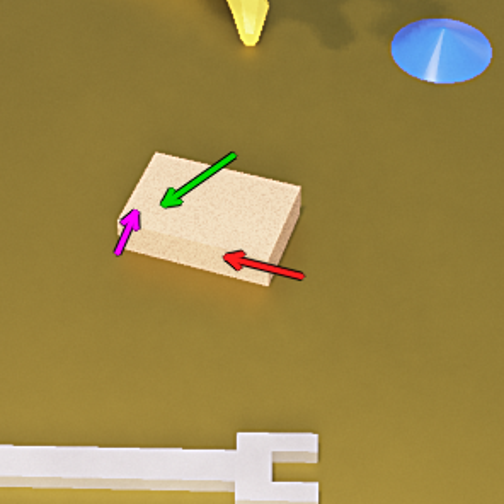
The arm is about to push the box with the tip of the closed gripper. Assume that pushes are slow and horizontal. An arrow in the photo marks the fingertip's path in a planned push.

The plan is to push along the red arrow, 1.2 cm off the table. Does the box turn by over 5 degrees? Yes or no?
Yes
